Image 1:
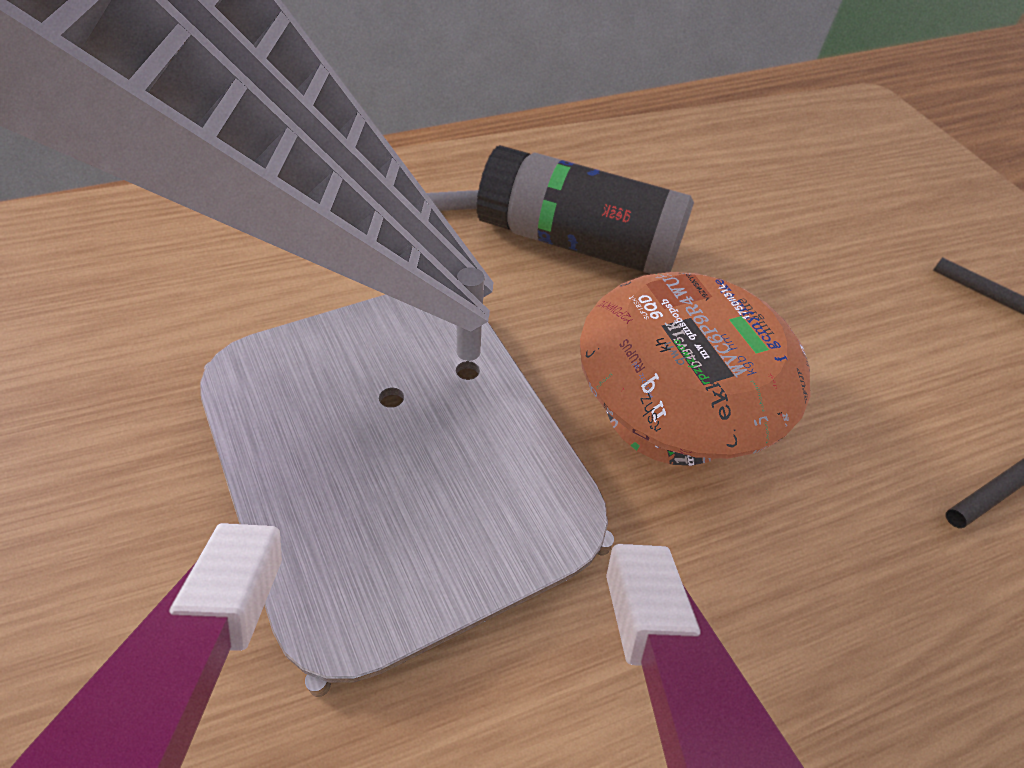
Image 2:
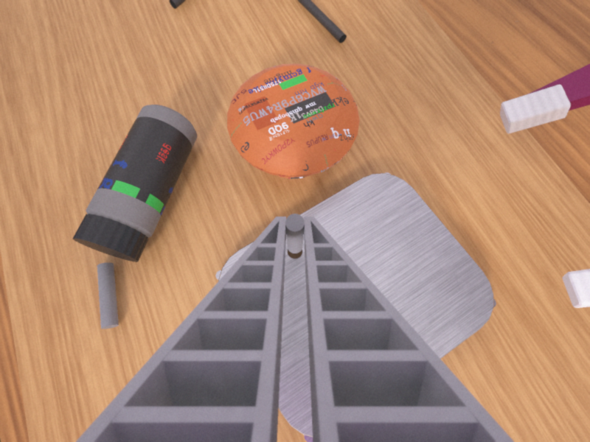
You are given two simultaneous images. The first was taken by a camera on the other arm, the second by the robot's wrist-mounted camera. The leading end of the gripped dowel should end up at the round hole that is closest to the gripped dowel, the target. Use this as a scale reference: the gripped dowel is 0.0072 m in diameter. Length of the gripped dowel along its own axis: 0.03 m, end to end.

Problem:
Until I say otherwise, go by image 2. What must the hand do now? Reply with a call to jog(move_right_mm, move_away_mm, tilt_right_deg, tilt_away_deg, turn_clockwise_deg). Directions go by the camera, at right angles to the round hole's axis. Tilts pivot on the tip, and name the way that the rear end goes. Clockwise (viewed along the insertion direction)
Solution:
jog(0.0, 0.0, 0, 0, 0)
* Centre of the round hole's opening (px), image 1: (467, 370)
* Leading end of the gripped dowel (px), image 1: (468, 351)
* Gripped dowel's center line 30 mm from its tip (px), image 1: (470, 277)
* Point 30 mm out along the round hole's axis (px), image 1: (469, 301)
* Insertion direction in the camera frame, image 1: [-0.08, 0.62, 0.78]
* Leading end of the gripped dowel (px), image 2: (294, 245)
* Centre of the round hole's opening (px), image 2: (294, 251)
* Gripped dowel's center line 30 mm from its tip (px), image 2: (294, 222)
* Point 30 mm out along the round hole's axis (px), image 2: (294, 230)
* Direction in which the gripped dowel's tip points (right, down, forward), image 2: [0.00, 0.36, 0.93]
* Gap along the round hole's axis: 9 mm
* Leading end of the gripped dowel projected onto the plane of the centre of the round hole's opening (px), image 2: (294, 251)
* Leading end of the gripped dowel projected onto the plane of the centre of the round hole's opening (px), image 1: (467, 370)
